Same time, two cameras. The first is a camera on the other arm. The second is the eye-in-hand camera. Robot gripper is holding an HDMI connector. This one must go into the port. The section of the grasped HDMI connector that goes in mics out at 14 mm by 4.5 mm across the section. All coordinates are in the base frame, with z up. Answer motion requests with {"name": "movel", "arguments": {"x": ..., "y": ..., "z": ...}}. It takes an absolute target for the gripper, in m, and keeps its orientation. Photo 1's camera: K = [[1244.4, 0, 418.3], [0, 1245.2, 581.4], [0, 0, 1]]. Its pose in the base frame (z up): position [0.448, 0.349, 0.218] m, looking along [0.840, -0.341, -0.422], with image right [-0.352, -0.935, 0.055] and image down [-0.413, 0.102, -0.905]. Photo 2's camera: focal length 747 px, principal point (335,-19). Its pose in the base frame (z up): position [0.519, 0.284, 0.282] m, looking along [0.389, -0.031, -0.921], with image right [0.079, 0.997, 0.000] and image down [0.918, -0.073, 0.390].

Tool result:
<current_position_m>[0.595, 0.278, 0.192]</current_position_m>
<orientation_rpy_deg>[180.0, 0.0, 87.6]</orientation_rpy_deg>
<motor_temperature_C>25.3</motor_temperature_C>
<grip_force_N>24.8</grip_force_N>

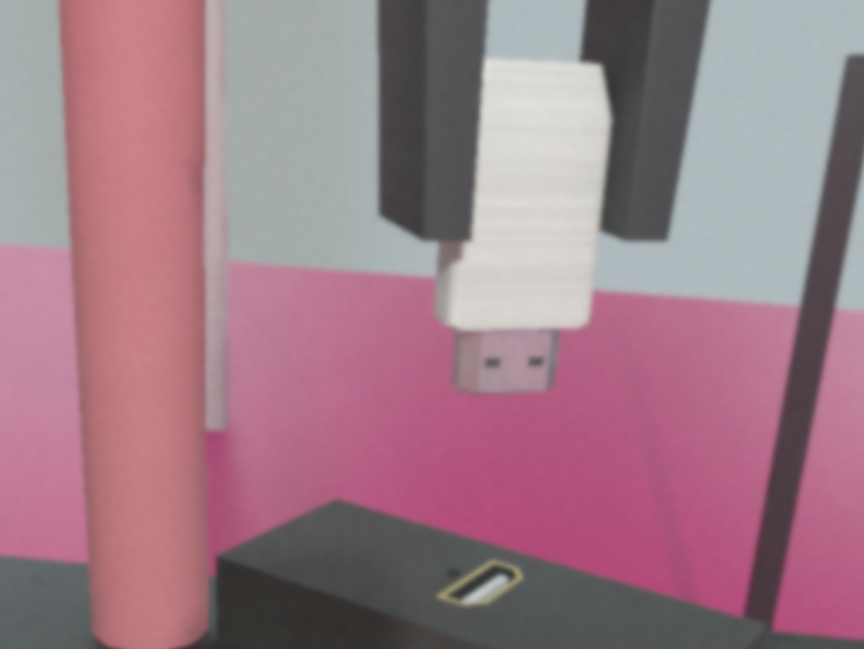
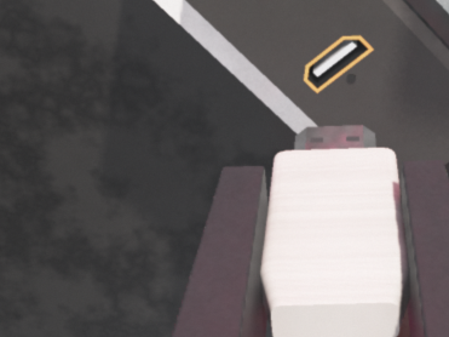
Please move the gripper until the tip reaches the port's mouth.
{"name": "movel", "arguments": {"x": 0.597, "y": 0.278, "z": 0.162}}
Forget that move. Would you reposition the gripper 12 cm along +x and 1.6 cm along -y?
{"name": "movel", "arguments": {"x": 0.715, "y": 0.262, "z": 0.192}}
